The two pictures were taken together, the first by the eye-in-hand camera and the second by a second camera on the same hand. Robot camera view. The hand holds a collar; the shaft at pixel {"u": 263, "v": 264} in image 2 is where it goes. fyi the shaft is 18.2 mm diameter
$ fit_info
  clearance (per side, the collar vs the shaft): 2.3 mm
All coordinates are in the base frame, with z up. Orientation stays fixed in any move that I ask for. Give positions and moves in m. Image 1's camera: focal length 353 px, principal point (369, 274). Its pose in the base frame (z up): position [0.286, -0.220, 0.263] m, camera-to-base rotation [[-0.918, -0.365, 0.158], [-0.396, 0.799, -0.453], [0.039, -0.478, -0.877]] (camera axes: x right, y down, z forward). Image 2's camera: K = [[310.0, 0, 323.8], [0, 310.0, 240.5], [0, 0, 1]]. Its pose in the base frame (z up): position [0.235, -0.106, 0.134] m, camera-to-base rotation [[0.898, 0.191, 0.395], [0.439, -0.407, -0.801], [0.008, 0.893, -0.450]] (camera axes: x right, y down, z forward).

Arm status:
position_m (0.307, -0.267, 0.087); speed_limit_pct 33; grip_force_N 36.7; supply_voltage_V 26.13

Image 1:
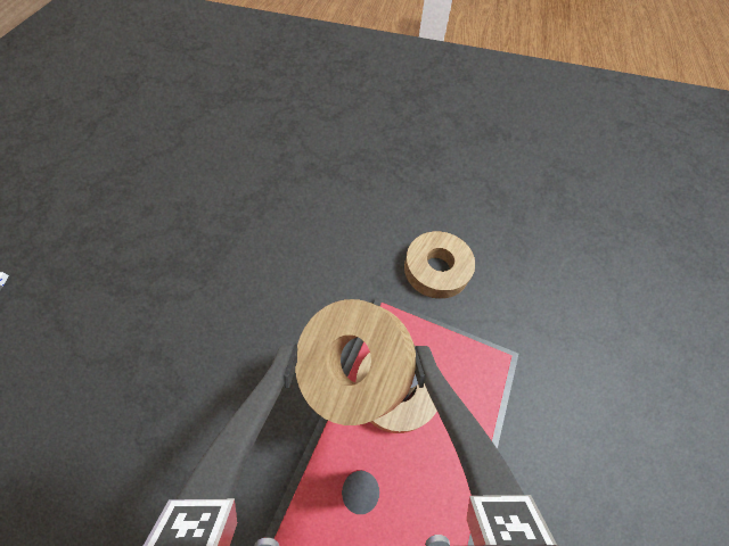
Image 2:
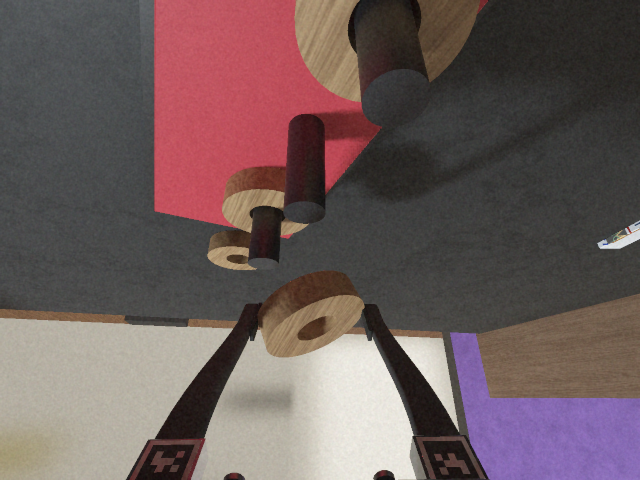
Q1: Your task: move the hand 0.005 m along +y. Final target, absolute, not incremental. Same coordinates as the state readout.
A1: (0.307, -0.262, 0.087)
